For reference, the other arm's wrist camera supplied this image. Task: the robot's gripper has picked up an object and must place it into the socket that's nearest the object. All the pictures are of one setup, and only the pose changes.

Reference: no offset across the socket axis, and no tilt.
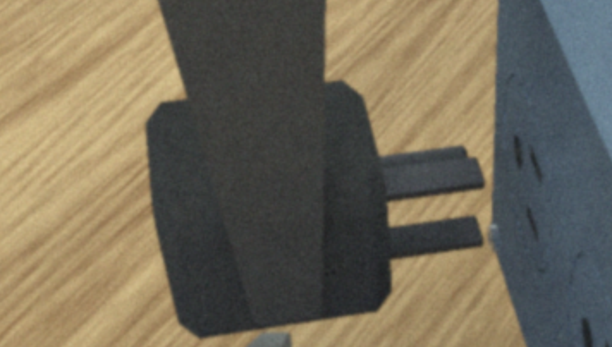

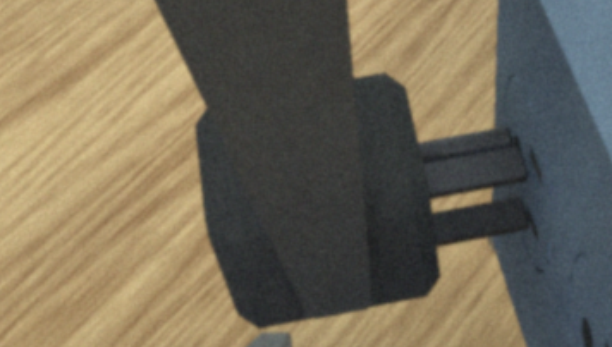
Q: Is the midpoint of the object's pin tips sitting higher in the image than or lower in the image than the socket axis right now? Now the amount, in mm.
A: 2 mm higher
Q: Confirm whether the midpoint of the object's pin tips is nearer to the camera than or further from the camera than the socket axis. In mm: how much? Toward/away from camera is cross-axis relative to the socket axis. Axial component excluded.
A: 2 mm further
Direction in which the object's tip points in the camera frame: [0.98, -0.19, 0.08]

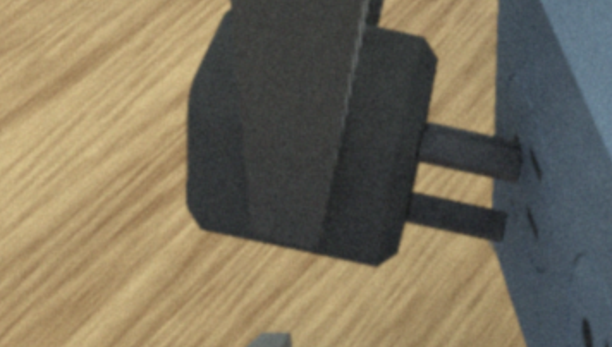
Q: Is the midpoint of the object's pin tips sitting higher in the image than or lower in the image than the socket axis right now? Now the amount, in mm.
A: 0 mm
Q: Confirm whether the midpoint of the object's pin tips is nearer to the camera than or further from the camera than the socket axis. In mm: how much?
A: 5 mm nearer
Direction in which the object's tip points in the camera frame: [0.98, 0.21, 0.06]

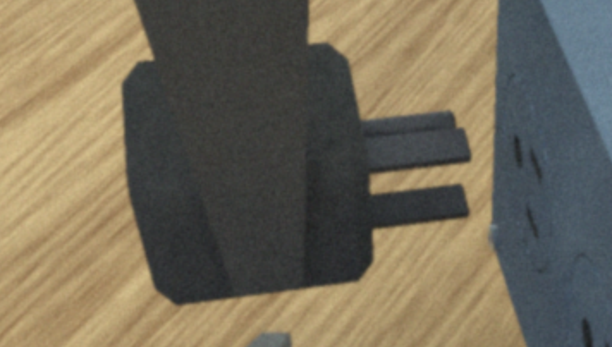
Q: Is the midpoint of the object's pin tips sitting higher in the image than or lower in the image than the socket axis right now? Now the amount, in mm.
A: 5 mm higher
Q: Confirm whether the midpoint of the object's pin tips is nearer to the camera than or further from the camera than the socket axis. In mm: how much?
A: 5 mm nearer
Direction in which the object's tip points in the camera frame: [0.98, -0.14, 0.16]

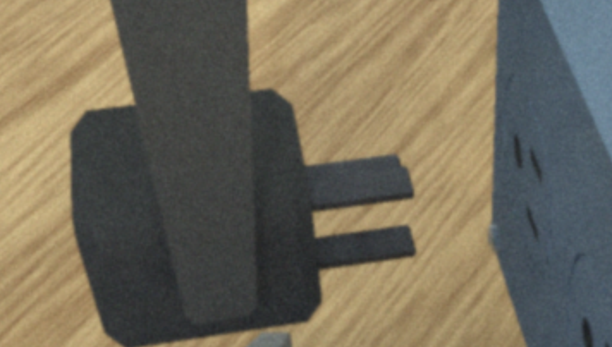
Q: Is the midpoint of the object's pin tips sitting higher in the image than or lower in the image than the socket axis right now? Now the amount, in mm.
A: 0 mm
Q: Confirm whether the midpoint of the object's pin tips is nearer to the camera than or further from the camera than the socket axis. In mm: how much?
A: 0 mm
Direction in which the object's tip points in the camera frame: [0.97, -0.15, 0.17]

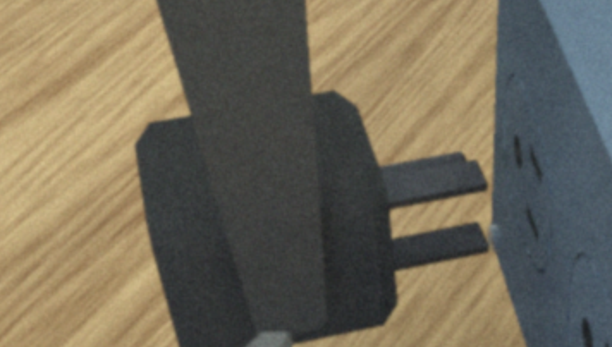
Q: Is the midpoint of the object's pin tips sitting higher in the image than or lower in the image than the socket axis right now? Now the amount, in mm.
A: 1 mm lower
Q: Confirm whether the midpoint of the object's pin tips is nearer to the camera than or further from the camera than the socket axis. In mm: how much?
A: 6 mm nearer
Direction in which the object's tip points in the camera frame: [0.96, -0.21, 0.19]
